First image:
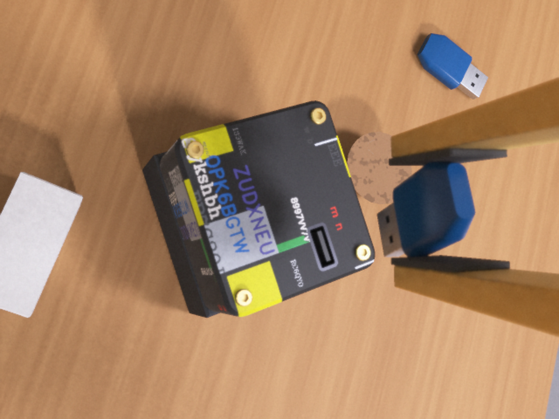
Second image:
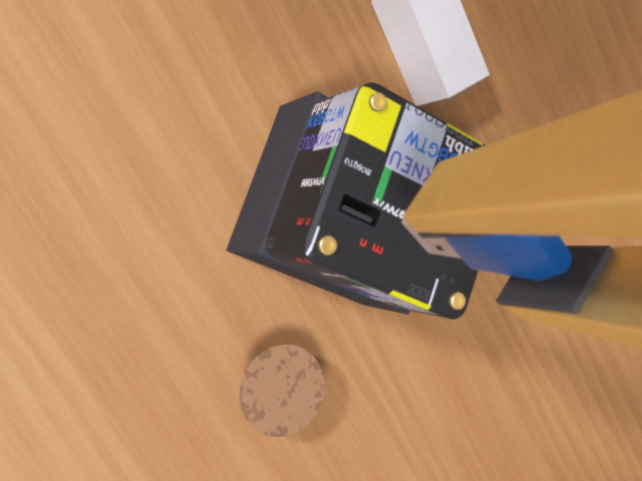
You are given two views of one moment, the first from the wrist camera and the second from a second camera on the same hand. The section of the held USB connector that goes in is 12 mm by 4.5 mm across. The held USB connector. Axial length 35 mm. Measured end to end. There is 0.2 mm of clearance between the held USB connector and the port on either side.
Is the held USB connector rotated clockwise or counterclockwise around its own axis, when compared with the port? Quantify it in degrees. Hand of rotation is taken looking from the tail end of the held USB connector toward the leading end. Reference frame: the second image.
16° clockwise
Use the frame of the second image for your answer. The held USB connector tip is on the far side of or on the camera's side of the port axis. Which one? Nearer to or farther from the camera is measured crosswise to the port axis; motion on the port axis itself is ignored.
Camera's side
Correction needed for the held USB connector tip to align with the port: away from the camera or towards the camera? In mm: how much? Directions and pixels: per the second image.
2.1 mm away
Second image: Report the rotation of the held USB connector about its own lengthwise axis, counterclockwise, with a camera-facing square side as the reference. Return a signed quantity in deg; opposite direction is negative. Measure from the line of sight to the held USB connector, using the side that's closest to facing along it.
-32
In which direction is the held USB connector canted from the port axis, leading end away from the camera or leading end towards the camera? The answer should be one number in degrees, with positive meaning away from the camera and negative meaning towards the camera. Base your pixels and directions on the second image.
-11
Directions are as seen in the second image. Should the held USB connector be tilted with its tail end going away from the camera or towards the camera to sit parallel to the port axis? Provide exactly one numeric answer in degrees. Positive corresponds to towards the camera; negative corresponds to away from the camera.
11
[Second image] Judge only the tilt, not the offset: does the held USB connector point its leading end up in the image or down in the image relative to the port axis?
Up
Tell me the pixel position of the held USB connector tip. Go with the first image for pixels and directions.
(387, 235)
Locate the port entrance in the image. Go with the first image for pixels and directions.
(322, 246)
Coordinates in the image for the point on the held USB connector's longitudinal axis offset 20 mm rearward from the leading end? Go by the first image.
(425, 212)
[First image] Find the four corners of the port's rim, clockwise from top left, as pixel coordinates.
(309, 230), (323, 225), (335, 263), (321, 268)
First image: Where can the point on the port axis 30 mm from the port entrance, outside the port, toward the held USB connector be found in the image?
(369, 241)
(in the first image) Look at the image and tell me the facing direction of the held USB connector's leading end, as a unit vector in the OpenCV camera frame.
[-0.28, 0.31, 0.91]
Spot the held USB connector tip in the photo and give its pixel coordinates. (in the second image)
(419, 230)
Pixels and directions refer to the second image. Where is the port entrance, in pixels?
(359, 210)
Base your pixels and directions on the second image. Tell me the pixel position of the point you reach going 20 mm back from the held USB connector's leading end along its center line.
(490, 239)
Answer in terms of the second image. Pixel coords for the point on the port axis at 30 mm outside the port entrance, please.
(425, 208)
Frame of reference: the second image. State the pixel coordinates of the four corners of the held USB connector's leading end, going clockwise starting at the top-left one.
(410, 206), (437, 238), (428, 253), (400, 222)
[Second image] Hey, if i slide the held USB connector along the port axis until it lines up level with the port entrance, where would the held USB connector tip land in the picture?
(353, 229)
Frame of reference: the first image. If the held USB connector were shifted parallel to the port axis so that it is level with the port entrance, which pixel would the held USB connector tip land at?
(337, 241)
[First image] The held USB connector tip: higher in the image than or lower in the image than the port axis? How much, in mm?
1.1 mm higher
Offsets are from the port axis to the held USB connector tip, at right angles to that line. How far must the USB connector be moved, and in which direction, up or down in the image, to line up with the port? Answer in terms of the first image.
1.1 mm down
